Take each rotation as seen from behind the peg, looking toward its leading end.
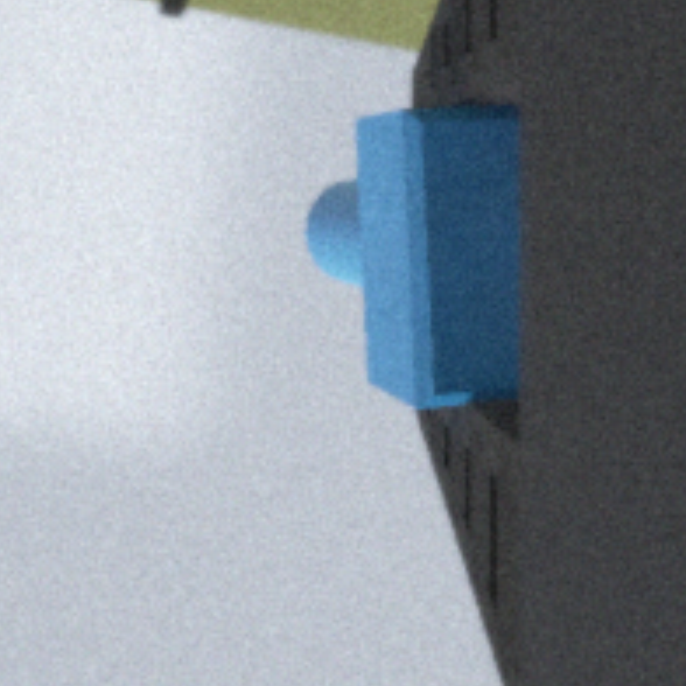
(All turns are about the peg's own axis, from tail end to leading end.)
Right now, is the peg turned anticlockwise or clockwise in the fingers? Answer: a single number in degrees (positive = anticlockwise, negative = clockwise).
3
